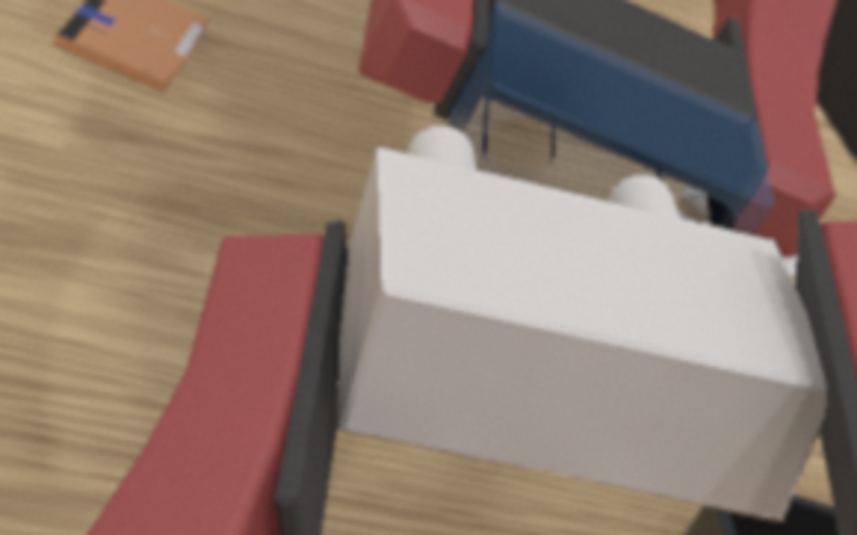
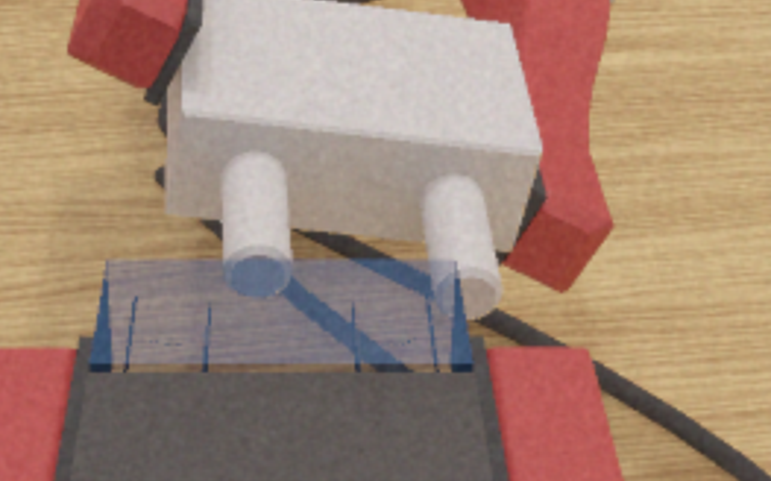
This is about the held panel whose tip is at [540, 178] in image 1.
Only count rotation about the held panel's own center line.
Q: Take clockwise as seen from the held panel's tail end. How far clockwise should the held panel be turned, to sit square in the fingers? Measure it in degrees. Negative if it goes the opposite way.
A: -18.8
